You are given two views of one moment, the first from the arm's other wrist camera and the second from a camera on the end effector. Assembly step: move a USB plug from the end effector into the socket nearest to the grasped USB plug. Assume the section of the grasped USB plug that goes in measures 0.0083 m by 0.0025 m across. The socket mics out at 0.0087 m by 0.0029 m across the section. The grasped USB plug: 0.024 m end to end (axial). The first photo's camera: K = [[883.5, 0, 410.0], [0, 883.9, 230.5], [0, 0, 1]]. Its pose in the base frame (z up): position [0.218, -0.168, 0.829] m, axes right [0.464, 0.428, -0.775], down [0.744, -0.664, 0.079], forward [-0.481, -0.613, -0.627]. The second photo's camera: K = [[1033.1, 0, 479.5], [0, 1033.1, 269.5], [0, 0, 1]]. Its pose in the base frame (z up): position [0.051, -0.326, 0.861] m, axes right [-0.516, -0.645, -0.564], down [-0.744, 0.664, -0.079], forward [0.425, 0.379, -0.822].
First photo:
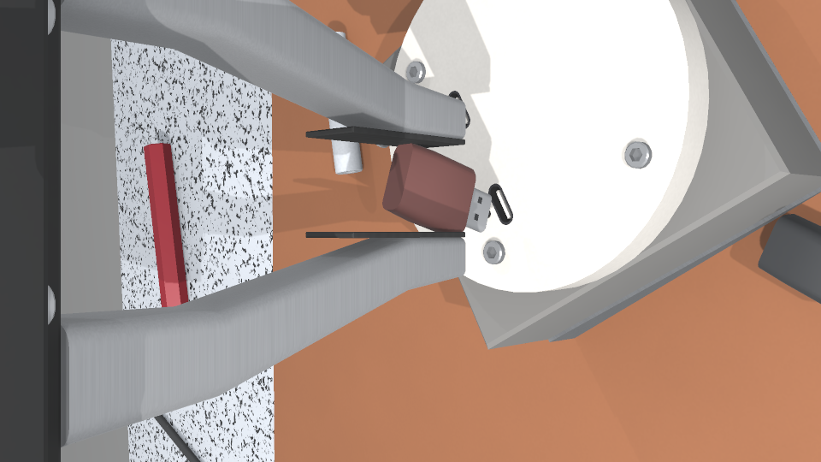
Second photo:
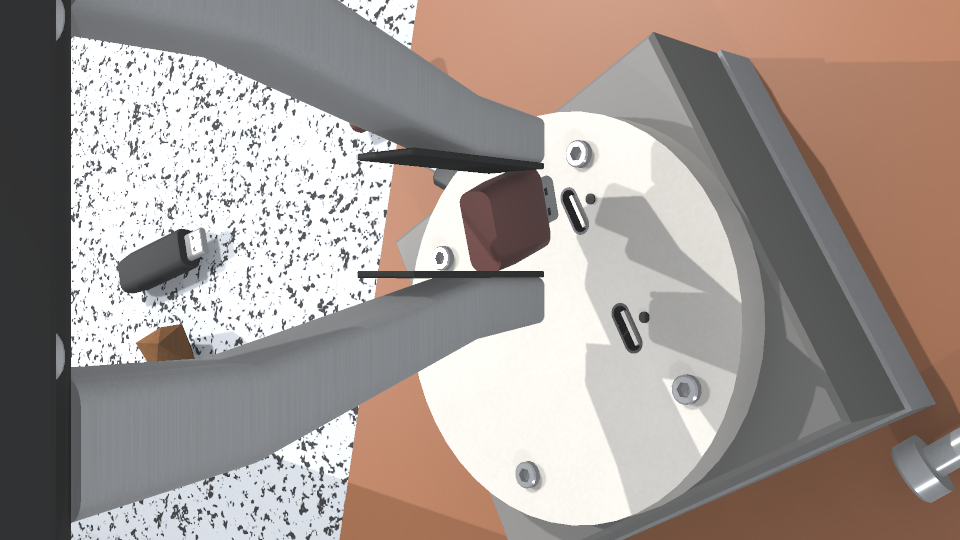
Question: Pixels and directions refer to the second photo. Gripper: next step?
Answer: Swing the USB plug's tail end 16.4 degrees up in the image and 10.4 degrees away from the camera, pivoting on its tip. Roll it 28.7 degrees counterclockwise, as seen from its tail end. Shift the USB plug 2 mm down in the image and 1 mm toward the camera. Then push it straight in.
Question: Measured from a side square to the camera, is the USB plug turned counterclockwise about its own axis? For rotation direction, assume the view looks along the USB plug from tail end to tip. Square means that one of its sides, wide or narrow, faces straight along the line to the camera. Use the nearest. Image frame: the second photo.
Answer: no
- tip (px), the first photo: (485, 213)
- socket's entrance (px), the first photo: (500, 204)
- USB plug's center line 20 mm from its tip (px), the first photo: (413, 182)
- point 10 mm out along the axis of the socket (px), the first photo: (470, 203)
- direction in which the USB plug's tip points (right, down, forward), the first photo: [0.75, 0.29, 0.59]
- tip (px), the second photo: (550, 197)
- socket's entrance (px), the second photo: (574, 210)
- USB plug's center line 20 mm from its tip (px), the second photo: (493, 226)
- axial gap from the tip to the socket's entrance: 6 mm
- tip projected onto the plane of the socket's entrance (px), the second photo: (571, 199)
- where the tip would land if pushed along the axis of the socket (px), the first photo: (503, 214)
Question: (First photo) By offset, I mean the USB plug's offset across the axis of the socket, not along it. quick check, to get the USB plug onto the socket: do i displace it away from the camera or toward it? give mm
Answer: away from the camera, 1 mm
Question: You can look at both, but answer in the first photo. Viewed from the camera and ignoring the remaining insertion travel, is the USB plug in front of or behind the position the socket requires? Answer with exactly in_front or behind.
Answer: in_front
